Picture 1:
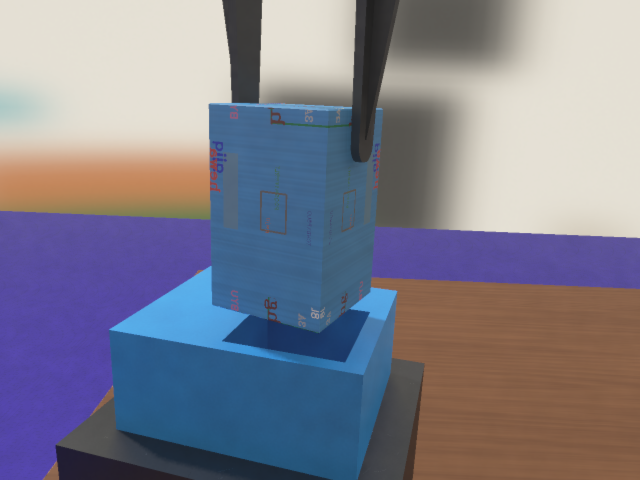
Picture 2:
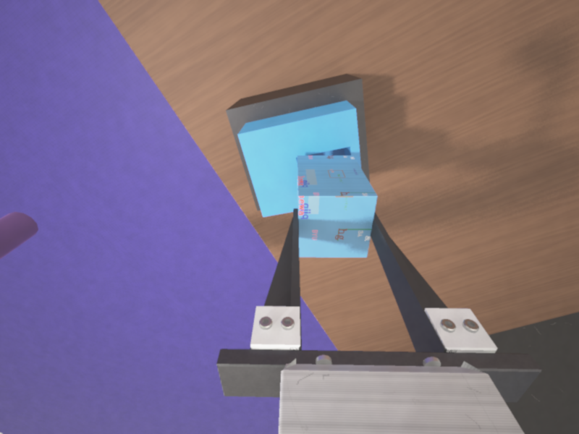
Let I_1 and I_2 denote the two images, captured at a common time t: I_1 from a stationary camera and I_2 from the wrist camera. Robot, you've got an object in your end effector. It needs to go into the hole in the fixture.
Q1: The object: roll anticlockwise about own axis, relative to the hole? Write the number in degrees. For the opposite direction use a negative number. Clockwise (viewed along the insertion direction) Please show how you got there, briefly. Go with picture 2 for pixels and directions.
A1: Across its leading end, its midline runs from x=297, y=180 to x=350, y=180
Matched to the hole, that would run from x=297, y=185 to x=350, y=175
So it's rolled about 12° clockwise
Final answer: -12

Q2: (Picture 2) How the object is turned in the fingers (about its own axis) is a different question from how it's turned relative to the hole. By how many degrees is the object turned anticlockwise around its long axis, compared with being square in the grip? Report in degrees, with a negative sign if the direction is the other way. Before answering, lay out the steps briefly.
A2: Across its leading end, its midline runs from x=297, y=180 to x=350, y=180
Square in the fingers, that would run from x=297, y=180 to x=350, y=180
So it's rolled about 0°
Final answer: 0

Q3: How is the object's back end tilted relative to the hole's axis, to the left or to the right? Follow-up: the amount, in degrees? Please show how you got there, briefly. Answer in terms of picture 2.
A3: Leading end at x=323, y=180
50 mm back along its center line: x=330, y=208
If it were straight, that would be at x=330, y=208
The difference has a component of 0.0 px to the right
At about 1.37 px/mm, that's 0.0 / 1.37 = 0.0 mm
Its back end leans asin(0.0 / 50) = 0° that way
Final answer: 0 degrees

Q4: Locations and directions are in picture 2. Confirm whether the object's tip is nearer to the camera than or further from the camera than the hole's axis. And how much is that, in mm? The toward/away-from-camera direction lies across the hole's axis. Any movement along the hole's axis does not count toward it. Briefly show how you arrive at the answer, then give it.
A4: Picture 2: leading end at x=323, y=180, hole at x=326, y=176
Picture 1: leading end at x=294, y=299, hole at x=301, y=325
Let g be the gap along the axis, d the offset away from picture 2's camera, and s the offset to the right in picture 2
s ≈ -3.5 mm
In picture 2 it looks 2.8 mm out along the axis: 0.4 g + 0.91 d + 0.02 s = 2.8
In picture 1 it looks 10.7 mm out along the axis: 0.91 g - 0.41 d - 0.09 s = 10.7
Solving: g = 10.7 mm, d = -1.6 mm
Final answer: Nearer, 1.6 mm

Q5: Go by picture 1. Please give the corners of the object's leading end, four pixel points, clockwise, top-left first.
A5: x=211, y=305, x=276, y=272, x=370, y=293, x=319, y=334

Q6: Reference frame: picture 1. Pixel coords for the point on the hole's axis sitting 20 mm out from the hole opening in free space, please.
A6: x=303, y=279

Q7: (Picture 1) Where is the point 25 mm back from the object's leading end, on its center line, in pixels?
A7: x=296, y=240

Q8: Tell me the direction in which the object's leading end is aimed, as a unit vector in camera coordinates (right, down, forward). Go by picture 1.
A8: [-0.04, 0.96, 0.27]

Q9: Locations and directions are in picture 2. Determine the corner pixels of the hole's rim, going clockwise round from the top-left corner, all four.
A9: x=295, y=157, x=350, y=146, x=355, y=194, x=305, y=203

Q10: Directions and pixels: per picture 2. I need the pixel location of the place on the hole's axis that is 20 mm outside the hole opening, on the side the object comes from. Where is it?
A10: x=329, y=185

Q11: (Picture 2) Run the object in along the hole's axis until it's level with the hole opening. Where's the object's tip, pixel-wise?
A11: x=322, y=176

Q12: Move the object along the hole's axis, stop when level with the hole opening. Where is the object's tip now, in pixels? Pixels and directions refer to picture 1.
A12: x=294, y=322
